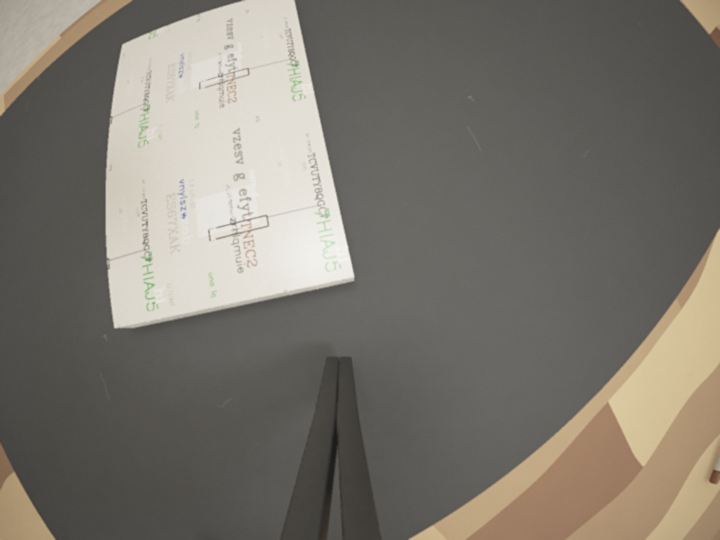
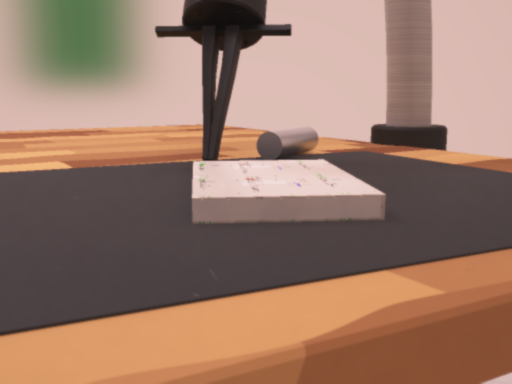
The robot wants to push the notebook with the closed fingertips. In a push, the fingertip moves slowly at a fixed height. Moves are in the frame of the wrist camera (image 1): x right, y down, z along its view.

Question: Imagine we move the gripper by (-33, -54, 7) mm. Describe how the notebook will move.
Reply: It slides along with almost no turn.

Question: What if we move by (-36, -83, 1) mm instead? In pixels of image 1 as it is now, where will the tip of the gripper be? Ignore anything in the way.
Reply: (243, 145)
